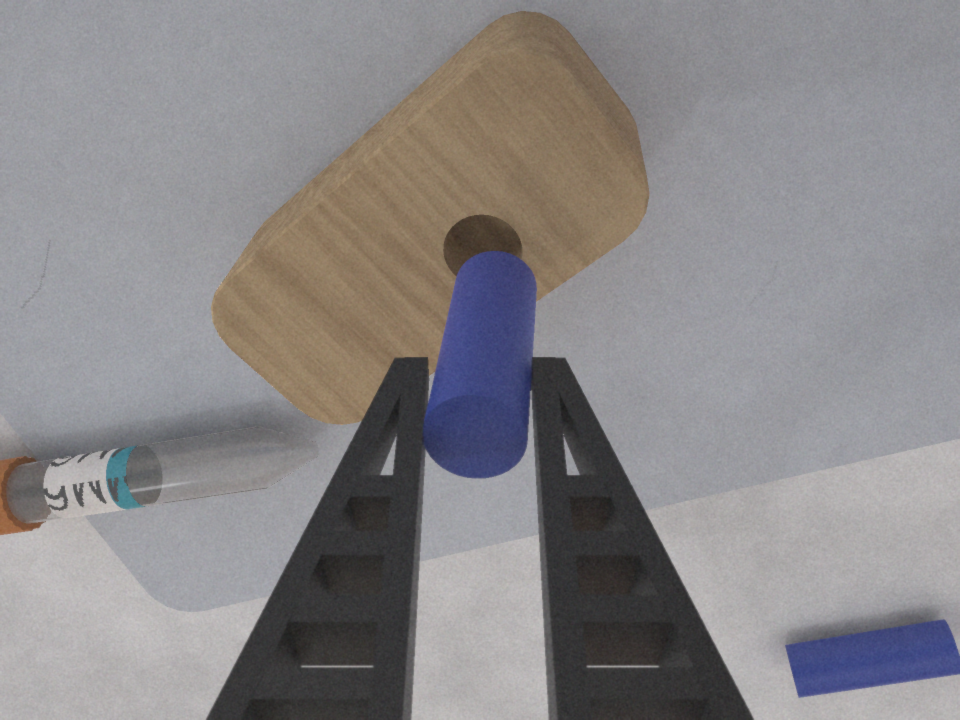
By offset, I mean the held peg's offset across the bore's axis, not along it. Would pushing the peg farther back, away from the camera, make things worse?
Yes

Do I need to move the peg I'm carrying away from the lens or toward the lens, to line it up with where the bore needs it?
I need to move it toward the lens.

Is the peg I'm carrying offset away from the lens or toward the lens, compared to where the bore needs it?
It's offset away from the lens.

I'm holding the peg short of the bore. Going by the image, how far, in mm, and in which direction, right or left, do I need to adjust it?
3 mm, left

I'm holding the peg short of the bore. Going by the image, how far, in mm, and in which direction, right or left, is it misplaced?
3 mm, right

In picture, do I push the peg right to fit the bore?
No
